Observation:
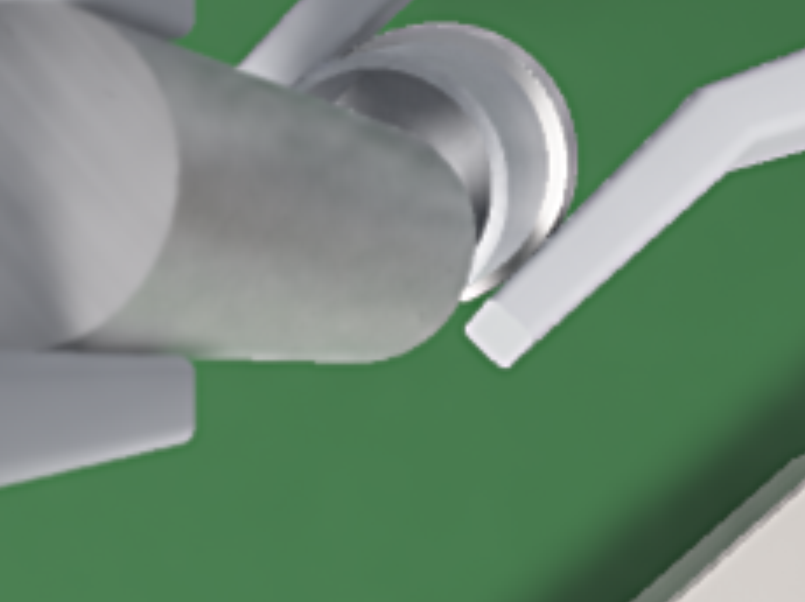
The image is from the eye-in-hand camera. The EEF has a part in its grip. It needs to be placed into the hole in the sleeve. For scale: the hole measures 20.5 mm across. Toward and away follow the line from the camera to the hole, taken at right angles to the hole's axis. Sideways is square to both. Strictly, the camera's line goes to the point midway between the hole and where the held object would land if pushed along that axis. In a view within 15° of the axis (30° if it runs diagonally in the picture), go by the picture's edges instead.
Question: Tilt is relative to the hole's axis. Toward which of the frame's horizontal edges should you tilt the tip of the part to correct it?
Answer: Toward the top edge

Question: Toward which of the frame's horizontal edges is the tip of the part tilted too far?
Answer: Toward the bottom edge
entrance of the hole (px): x=373, y=188
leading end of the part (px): x=358, y=242
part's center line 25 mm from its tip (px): x=251, y=222
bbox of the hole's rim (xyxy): [259, 68, 491, 306]
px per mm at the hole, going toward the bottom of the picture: 11.7
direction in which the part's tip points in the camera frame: [0.41, -0.01, 0.91]
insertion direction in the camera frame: [0.38, -0.20, 0.90]
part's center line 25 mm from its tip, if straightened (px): x=261, y=290
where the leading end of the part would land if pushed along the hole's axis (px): x=395, y=224
